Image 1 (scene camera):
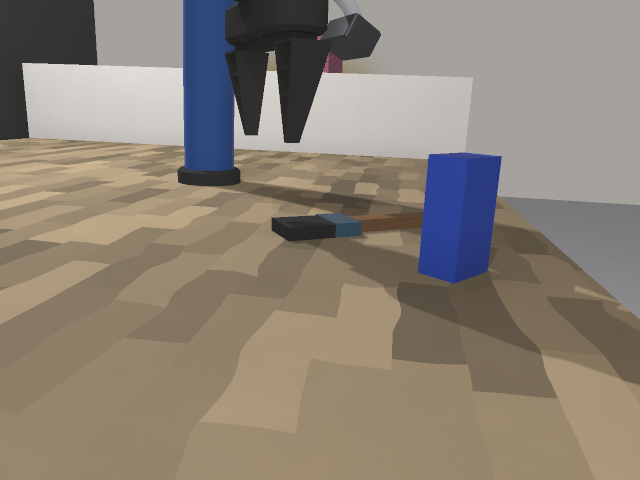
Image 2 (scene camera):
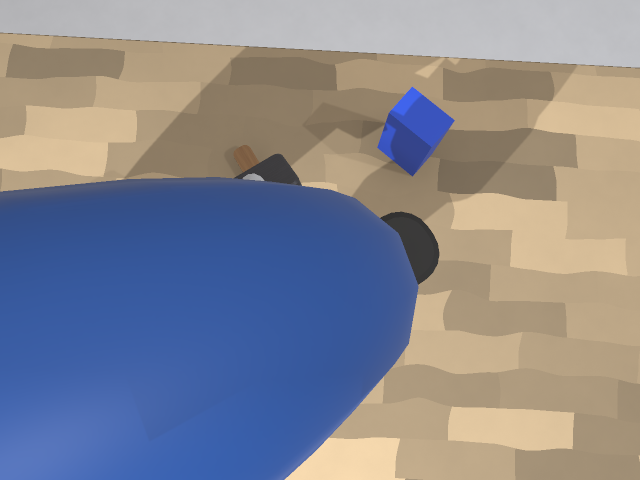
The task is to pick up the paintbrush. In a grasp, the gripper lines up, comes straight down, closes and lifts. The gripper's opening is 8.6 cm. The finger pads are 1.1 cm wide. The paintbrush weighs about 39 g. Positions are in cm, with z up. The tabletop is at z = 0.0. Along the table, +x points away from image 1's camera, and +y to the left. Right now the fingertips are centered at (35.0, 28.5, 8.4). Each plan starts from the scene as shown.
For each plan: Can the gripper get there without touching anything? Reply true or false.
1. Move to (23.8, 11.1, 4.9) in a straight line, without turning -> false
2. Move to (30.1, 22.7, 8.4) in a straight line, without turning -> true
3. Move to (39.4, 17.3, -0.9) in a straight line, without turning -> false
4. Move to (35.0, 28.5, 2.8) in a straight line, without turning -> true
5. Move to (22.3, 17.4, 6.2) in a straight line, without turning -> true
